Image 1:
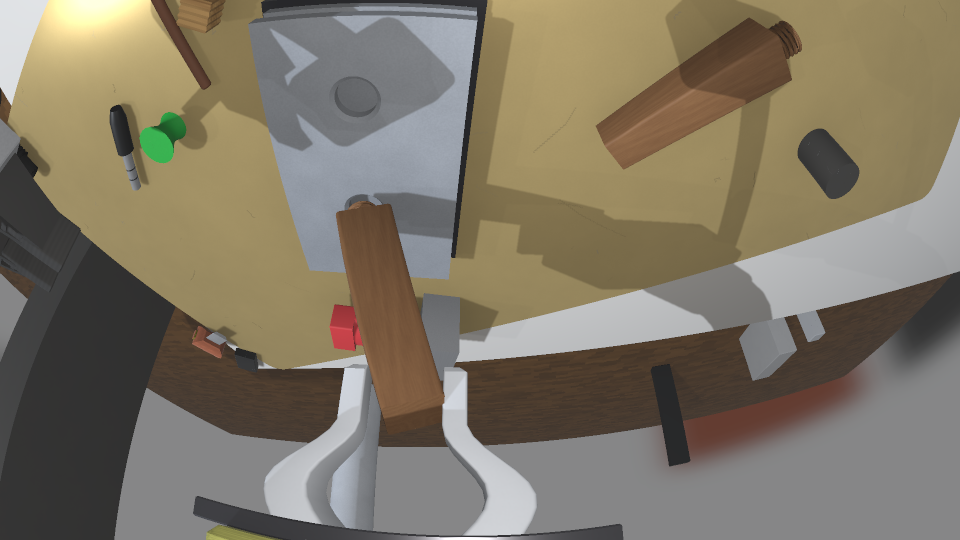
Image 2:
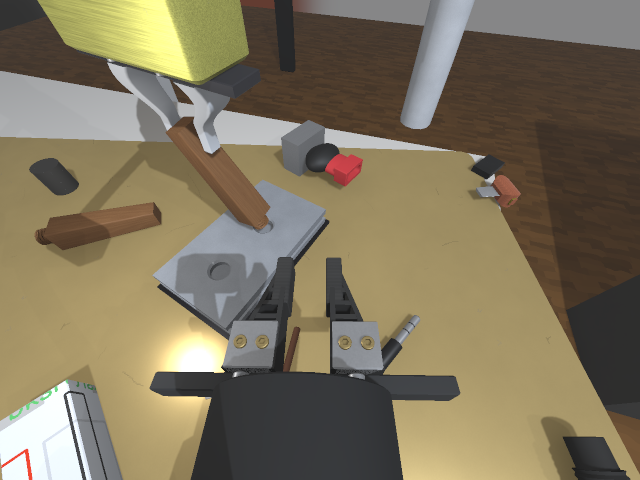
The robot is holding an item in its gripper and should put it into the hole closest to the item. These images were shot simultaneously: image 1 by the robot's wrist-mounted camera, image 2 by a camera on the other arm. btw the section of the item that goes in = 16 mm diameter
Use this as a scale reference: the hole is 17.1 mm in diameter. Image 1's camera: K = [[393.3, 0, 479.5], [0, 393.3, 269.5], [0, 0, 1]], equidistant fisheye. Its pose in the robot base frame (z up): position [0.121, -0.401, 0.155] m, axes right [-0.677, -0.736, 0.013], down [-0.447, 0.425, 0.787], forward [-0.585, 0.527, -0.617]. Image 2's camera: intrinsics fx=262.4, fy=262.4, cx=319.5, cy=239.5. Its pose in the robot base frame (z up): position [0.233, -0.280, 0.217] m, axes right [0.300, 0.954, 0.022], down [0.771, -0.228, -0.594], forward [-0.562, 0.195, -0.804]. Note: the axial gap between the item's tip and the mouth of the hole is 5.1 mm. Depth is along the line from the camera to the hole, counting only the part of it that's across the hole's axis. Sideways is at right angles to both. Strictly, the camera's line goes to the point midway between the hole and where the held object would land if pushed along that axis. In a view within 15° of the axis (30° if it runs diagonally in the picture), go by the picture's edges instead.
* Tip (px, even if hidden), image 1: [362, 214]
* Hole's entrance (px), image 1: [365, 210]
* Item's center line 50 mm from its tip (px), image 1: [379, 288]
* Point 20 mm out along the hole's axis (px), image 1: [357, 242]
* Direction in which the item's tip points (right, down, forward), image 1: [-0.35, -0.64, 0.68]
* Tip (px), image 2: [261, 223]
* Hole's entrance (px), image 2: [263, 225]
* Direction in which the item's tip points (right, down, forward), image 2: [0.34, 0.57, 0.75]
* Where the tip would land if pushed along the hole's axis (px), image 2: [262, 226]
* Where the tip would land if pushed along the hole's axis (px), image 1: [364, 207]
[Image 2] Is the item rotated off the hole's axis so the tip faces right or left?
Right
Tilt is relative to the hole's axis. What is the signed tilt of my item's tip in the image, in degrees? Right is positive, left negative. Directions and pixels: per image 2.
20.0°
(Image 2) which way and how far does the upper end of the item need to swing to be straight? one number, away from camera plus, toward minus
-7.6°
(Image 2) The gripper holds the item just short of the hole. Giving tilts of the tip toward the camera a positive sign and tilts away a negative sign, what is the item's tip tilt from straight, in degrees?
+7.6°
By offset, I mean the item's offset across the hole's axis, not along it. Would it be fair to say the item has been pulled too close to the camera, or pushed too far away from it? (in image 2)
pulled
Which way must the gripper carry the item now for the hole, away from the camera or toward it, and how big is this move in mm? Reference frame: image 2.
Away from the camera, 1.6 mm.
